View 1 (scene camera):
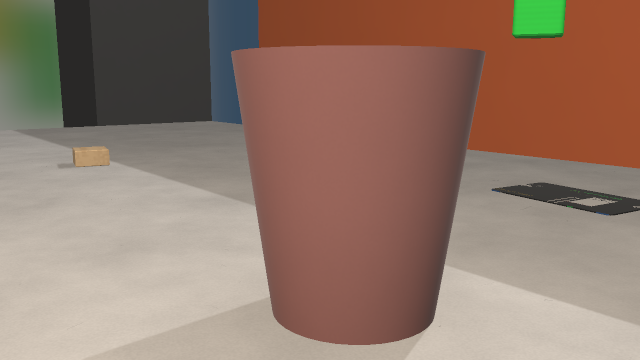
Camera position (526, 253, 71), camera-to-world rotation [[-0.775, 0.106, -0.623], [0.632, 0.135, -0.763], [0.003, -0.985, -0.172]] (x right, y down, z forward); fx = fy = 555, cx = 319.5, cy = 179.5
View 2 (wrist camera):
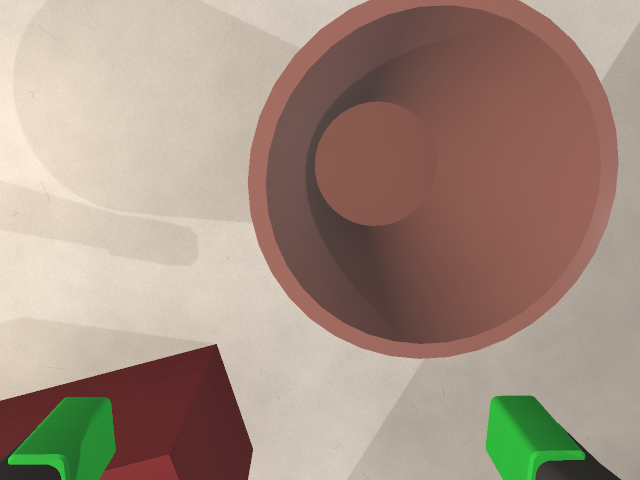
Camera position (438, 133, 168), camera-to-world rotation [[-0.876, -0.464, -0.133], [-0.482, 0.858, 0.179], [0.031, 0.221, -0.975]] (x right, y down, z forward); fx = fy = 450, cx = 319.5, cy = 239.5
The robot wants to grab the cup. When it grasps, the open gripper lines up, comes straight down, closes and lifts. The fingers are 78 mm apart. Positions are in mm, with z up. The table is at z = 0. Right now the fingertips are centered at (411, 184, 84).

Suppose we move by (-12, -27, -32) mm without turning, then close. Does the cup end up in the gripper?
No.

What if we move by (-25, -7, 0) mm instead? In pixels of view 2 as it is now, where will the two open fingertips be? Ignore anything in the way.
(239, 446) and (600, 444)

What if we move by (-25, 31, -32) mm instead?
(196, 473) and (457, 470)

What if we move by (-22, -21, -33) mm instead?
(269, 323) and (547, 324)

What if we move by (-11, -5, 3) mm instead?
(171, 438) and (551, 435)
